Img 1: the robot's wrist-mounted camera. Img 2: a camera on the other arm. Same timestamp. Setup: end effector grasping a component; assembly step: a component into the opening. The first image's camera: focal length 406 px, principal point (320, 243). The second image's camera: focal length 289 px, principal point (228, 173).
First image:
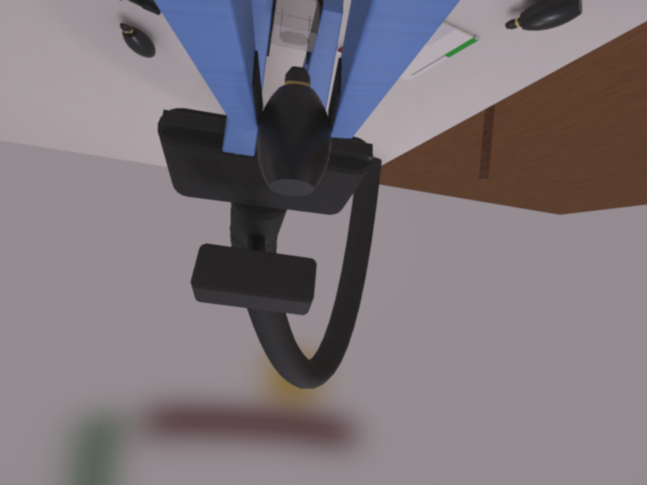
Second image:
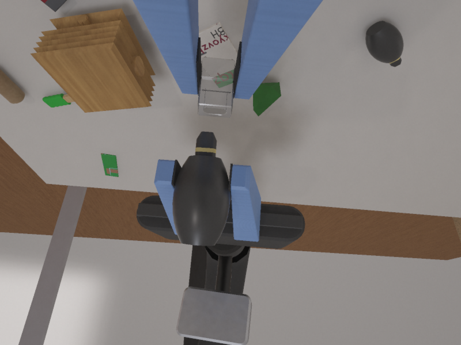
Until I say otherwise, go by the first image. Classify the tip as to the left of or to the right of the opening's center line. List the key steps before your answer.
Tip at (298, 69), opening at (294, 38)
Gap along the axis ≈ 10.3 mm
Pushed straight in, it lands at (300, 42)
Its miss has a component of 7.0 px to the right
Scale that way ≈ 3.04 px/mm
Offset = 7.0 / 3.04 = 2.3 mm
Final answer: Right
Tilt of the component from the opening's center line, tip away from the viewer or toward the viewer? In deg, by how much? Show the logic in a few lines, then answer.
If it were straight, the component would be seen about 54° from end-on
It's seen about 45° from end-on
Its rear end leans 54 - 45 = 9° toward the viewer, so its tip points away from the viewer
Final answer: Away, 9°
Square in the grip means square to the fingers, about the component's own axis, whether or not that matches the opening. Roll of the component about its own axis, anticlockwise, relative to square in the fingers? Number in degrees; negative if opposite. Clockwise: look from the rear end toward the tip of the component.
-3
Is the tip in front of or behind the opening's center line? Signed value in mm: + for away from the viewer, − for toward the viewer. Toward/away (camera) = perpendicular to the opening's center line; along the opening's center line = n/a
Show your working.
The first image: tip at (298, 69), opening at (294, 38)
The second image: tip at (207, 132), opening at (214, 111)
Let g be the gap along the axis, d the offset away from the first image's camera, and s the offset to the right in the first image
s ≈ 2.3 mm
In the first image it looks 8.7 mm out along the axis: 0.77 g + 0.64 d - 0.01 s = 8.7
In the second image it looks 8.5 mm out along the axis: 0.88 g - 0.48 d + 0.04 s = 8.5
Solving: g = 10.3 mm, d = 1.3 mm
Final answer: 1.3
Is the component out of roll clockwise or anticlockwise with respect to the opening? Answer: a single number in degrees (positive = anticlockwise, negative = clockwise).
5
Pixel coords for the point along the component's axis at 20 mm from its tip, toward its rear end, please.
(295, 119)
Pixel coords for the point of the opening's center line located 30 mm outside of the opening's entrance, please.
(286, 120)
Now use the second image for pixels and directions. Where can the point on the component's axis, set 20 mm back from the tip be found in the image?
(203, 181)
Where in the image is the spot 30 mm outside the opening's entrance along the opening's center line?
(209, 180)
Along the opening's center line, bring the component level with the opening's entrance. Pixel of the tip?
(209, 109)
